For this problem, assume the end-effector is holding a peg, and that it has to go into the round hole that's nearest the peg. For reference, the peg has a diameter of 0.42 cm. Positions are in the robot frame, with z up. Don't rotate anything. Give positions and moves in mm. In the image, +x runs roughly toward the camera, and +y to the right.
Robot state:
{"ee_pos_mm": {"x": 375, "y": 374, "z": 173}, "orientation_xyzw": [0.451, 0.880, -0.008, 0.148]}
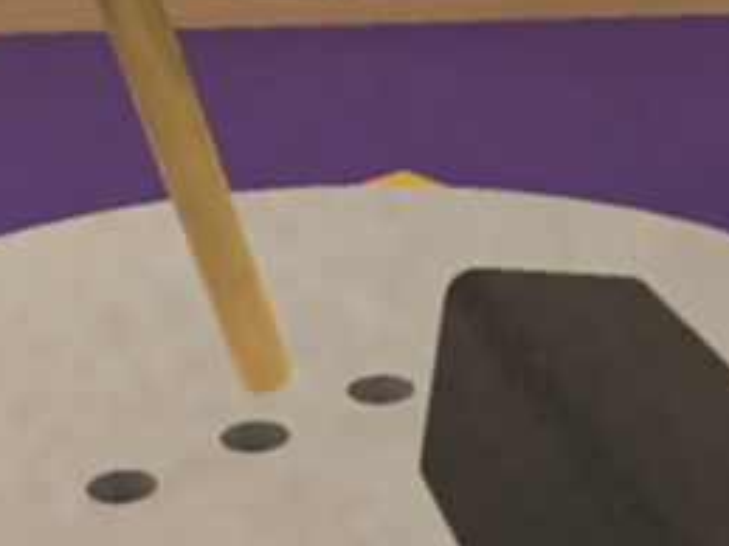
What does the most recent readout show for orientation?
[0.451, 0.880, -0.008, 0.148]

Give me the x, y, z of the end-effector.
{"x": 375, "y": 374, "z": 173}
